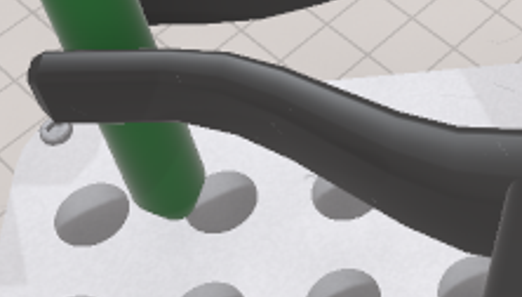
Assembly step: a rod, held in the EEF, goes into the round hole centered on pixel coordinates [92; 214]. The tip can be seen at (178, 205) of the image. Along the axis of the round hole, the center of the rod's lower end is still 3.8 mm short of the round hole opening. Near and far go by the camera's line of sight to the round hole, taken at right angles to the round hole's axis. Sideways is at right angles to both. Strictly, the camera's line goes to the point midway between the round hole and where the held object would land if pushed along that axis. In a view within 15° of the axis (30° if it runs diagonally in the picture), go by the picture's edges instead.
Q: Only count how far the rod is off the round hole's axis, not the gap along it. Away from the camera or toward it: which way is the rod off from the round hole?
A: toward
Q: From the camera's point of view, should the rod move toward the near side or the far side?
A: Toward the far side.
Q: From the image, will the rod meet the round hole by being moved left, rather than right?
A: Yes
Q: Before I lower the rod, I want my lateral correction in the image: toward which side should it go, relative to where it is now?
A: The left.
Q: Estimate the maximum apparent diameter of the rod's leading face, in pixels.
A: 37 px
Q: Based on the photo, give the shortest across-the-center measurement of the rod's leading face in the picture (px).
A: 28 px
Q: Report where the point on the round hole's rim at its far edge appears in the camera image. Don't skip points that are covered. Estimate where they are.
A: (80, 188)
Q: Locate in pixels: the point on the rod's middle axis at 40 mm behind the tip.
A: (109, 43)
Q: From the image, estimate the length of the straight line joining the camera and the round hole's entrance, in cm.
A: 26.3 cm
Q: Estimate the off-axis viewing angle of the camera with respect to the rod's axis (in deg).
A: 36°
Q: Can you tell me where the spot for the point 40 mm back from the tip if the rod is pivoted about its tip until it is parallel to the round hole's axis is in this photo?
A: (109, 43)
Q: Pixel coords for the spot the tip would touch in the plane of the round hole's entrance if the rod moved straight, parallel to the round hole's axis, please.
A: (184, 218)
